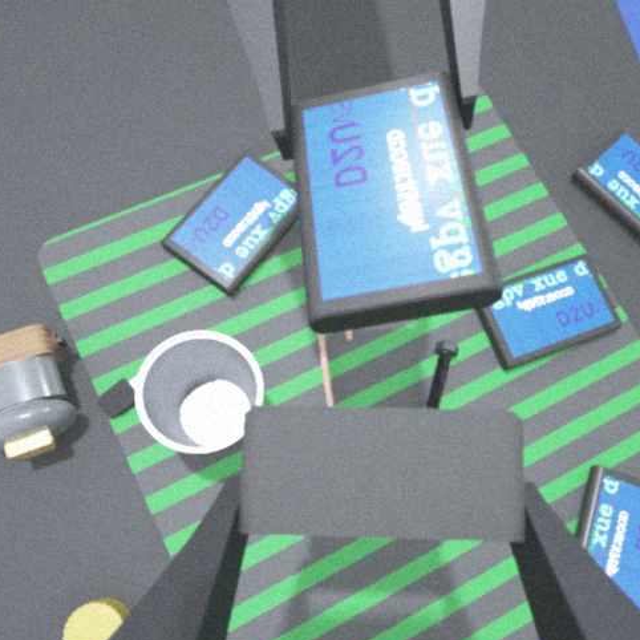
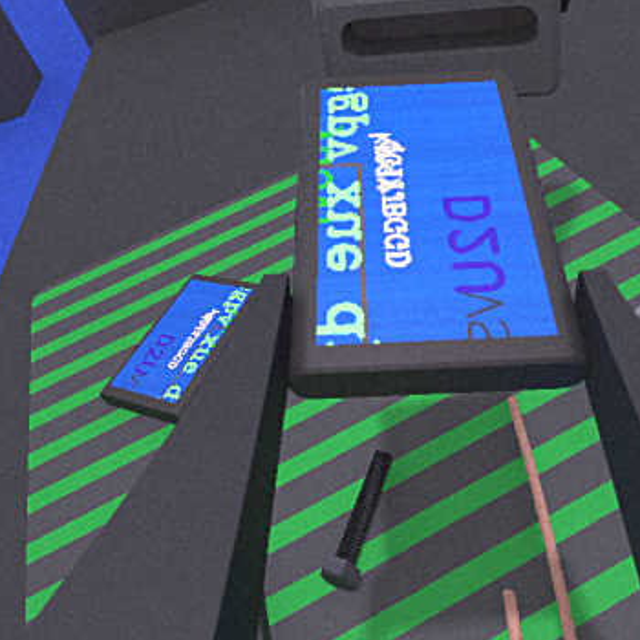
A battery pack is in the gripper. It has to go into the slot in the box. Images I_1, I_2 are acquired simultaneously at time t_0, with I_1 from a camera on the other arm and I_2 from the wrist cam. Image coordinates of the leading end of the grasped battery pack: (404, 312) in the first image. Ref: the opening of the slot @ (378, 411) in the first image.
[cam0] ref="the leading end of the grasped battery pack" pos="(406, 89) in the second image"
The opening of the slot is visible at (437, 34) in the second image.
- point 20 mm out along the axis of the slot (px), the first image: (380, 335)
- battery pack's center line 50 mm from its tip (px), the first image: (380, 169)
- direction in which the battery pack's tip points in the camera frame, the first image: [0.10, 0.92, -0.37]
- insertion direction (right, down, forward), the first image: [-0.02, 0.99, -0.12]
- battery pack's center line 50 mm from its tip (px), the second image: (424, 247)
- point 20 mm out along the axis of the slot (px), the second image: (433, 64)
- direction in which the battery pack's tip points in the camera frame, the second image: [-0.03, -0.71, 0.70]
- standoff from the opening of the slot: 27.2 mm
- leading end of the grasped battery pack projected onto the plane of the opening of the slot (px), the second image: (415, 46)
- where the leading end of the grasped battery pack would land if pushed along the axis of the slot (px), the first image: (403, 413)

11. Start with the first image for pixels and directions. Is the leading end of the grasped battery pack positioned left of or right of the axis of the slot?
right

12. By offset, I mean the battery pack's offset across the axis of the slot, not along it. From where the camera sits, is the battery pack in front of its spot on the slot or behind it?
behind

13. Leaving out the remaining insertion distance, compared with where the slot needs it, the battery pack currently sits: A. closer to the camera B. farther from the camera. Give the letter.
B

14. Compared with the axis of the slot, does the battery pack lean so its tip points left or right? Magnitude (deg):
right, 8°

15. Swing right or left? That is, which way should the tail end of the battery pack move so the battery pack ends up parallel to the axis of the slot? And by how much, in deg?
right, 8°

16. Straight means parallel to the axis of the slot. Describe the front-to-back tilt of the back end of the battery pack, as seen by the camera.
Leaning away from the camera

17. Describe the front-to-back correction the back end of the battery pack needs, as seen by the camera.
Leaning toward the camera

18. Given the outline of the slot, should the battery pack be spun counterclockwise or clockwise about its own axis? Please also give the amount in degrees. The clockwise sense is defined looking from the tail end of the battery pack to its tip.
counterclockwise, 7°

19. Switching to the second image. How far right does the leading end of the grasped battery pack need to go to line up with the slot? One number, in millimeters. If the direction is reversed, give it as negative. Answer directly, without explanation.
+5.6

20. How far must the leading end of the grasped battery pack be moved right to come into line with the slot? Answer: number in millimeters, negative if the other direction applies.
+5.6

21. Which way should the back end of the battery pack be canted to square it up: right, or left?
It should be canted left.

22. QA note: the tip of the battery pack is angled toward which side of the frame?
Left
